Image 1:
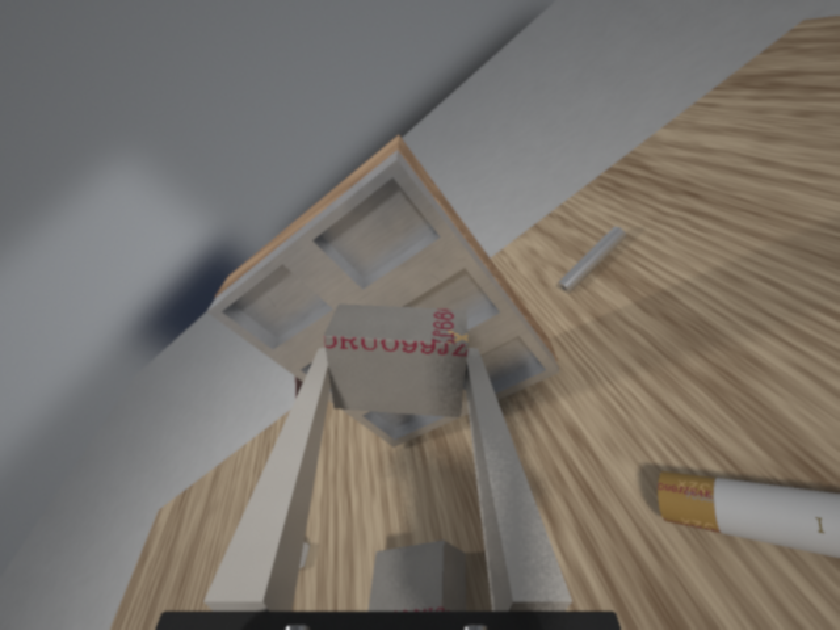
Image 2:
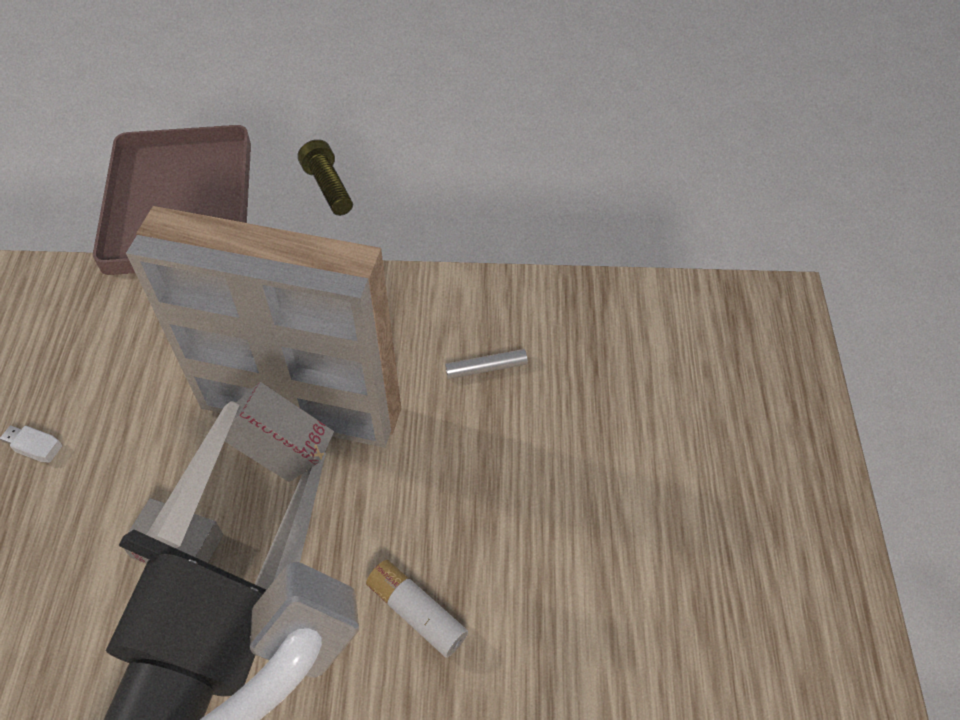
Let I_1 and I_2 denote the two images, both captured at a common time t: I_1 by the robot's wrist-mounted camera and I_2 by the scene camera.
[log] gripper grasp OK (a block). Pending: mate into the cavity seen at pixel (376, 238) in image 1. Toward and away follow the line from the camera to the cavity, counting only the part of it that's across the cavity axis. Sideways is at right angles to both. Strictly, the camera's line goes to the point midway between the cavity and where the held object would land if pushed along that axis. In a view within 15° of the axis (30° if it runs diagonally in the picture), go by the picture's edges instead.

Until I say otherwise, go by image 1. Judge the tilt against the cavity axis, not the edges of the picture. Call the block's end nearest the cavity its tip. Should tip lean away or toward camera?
toward
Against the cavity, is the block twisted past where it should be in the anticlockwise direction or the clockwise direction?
clockwise
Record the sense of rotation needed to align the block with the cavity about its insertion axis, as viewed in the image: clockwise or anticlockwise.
anticlockwise
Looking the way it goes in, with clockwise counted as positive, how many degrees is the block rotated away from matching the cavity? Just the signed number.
+38
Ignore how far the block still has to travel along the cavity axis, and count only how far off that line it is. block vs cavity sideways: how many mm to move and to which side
15 mm, left
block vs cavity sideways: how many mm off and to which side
15 mm, right
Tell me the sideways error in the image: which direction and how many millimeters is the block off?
Right, 15 mm
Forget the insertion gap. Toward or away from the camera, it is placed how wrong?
Too far away from the camera
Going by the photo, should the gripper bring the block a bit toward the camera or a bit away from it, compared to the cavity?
A bit toward the camera, 15 mm.
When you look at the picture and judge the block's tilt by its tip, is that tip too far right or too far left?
The tip is too far right.
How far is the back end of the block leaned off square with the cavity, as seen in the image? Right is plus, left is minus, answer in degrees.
-6°
